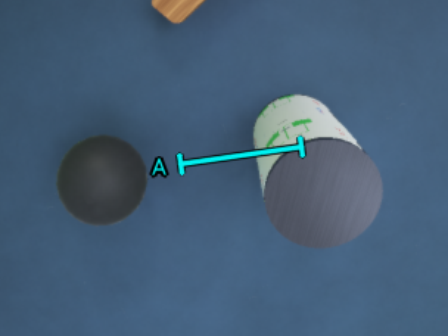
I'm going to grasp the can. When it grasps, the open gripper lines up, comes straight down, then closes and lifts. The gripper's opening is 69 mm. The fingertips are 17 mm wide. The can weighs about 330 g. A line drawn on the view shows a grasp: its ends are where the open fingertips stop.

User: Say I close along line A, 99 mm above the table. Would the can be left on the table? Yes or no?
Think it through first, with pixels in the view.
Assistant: Open fingertips: [180, 163] and [301, 146]
Way in: a finger hits the can at [306, 145].
Answer: Yes
